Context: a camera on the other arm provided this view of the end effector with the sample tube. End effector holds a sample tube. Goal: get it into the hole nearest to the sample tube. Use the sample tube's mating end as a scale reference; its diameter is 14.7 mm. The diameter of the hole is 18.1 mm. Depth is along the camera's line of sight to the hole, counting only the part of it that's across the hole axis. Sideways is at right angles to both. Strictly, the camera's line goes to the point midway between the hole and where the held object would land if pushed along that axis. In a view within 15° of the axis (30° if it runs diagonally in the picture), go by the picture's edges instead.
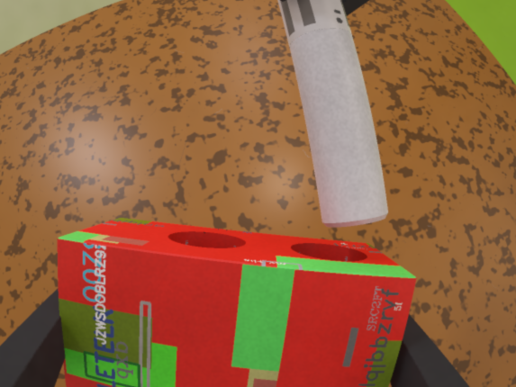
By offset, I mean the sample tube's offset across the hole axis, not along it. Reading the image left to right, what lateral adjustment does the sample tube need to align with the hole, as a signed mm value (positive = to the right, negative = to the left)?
-5.1 mm

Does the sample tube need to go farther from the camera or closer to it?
Farther from the camera, by 3.1 mm.

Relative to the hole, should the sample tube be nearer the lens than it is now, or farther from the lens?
Farther

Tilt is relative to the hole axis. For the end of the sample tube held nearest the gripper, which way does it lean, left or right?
left

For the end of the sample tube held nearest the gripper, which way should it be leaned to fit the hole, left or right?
right

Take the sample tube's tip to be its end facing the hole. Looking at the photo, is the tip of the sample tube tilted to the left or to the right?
To the right.
